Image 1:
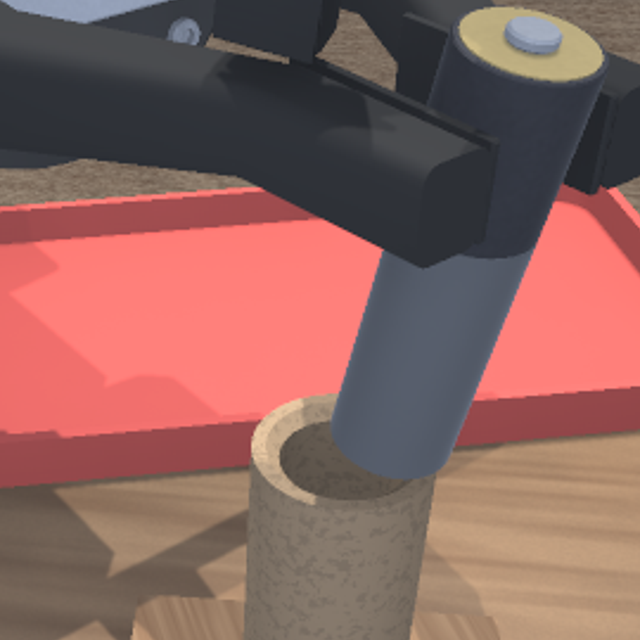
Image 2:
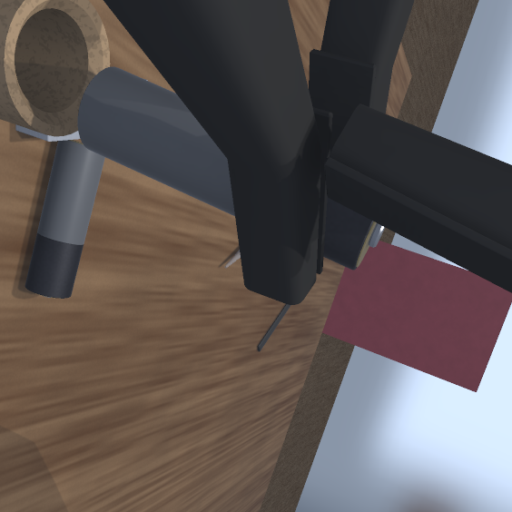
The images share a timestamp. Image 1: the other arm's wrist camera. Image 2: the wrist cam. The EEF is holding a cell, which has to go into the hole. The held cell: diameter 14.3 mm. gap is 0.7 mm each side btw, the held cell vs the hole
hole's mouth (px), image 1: (344, 448)
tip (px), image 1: (389, 437)
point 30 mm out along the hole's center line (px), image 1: (365, 233)
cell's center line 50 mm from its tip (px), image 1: (530, 41)
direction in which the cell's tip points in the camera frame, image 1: [-0.10, 0.69, 0.71]
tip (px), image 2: (103, 109)
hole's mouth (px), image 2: (62, 65)
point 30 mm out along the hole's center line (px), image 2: (223, 114)
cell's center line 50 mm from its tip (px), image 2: (374, 230)
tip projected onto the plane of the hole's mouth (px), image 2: (76, 100)
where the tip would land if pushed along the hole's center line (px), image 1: (385, 473)
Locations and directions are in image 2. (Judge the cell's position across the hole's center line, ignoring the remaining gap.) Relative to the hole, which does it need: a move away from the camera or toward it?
toward
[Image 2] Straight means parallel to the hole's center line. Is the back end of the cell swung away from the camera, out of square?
Yes
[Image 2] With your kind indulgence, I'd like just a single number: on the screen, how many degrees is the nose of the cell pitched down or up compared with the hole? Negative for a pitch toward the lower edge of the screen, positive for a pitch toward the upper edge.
+6°
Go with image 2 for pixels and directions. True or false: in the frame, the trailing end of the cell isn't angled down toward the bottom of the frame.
False
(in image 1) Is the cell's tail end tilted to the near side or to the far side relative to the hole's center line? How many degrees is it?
near side, 5°
